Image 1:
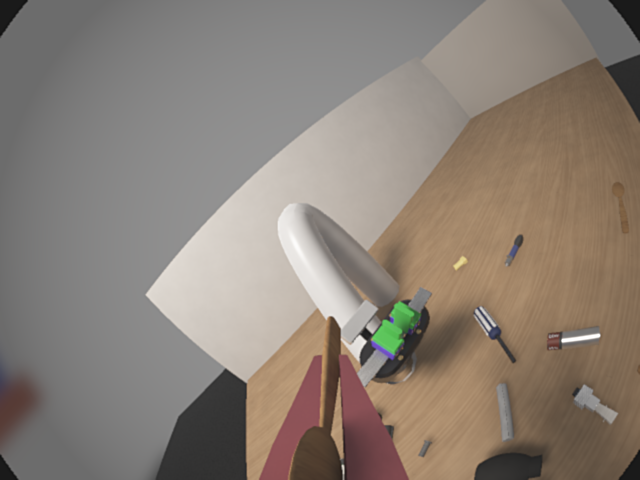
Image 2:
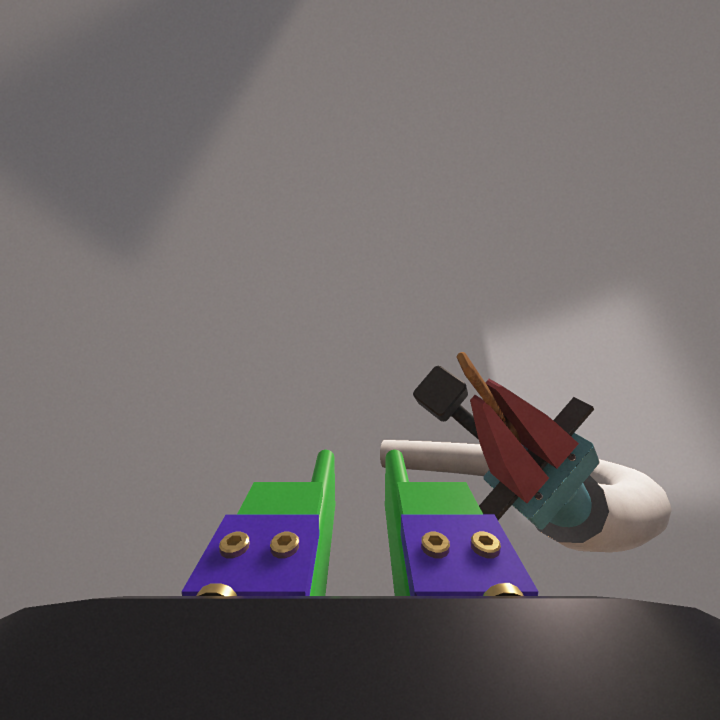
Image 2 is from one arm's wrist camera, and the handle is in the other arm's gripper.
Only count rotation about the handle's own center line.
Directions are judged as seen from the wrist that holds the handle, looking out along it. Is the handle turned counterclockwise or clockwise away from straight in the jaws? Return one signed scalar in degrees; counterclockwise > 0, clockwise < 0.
28

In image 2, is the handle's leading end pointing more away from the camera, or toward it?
Toward
